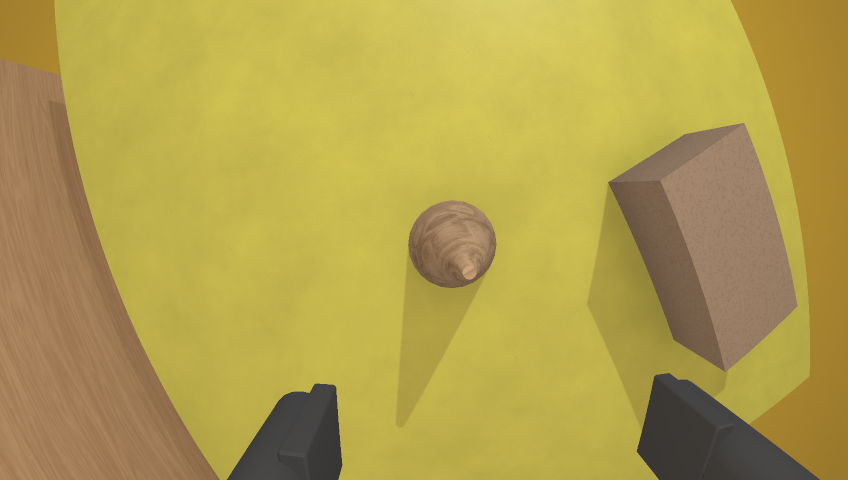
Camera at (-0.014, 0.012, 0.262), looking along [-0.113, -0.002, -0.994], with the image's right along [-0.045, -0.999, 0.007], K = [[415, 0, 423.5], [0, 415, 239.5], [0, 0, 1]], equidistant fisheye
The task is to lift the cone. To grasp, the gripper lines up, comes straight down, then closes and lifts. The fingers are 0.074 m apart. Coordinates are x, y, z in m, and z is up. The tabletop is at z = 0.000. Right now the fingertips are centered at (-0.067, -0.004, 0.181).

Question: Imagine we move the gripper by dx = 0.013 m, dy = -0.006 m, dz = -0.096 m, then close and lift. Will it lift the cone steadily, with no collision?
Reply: Yes

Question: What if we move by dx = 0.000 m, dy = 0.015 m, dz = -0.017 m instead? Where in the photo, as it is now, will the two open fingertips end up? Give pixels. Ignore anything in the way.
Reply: (295, 393) and (568, 394)

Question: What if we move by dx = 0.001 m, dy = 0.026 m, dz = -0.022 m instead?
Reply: (264, 382) and (527, 389)
